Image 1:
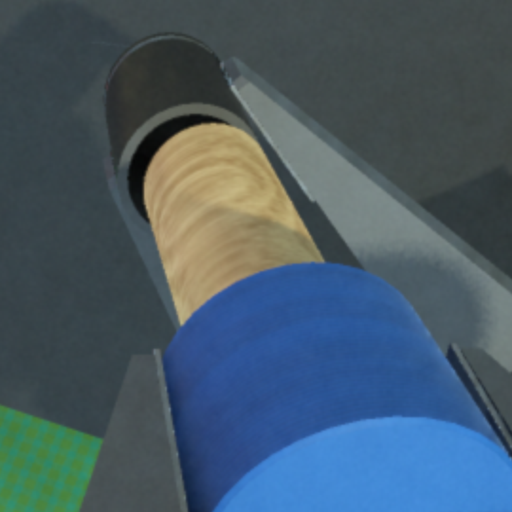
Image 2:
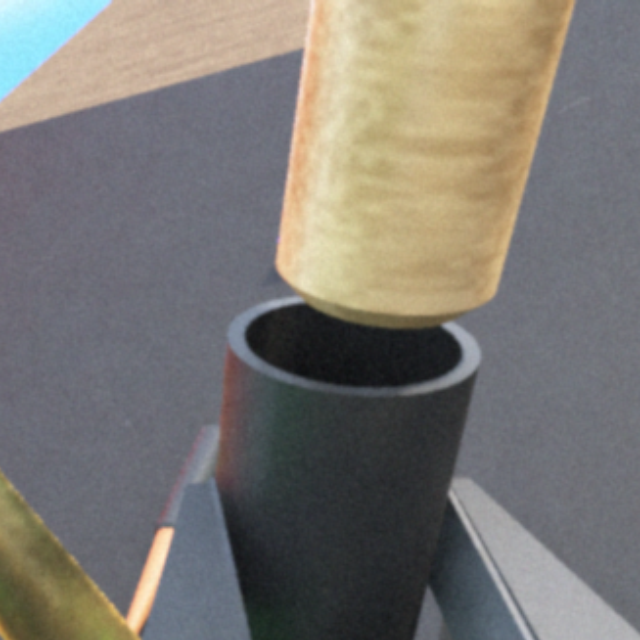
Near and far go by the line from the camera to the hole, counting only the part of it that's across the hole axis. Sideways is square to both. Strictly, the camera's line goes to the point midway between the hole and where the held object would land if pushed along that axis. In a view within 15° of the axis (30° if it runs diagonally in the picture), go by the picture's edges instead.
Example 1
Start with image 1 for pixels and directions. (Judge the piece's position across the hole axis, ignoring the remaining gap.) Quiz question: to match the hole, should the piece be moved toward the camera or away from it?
Away from it

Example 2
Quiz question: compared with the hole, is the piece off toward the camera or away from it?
Toward it

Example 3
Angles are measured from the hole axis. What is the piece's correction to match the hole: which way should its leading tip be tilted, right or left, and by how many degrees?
Right, 2 degrees

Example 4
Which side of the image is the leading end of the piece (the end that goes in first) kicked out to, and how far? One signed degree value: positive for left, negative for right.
2°

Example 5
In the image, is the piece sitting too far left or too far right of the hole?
Right

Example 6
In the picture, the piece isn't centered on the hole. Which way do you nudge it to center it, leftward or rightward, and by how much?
Leftward, 2 mm

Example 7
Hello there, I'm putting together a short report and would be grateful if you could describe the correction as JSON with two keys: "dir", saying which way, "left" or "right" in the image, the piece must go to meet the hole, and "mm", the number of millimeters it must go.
{"dir": "left", "mm": 2}
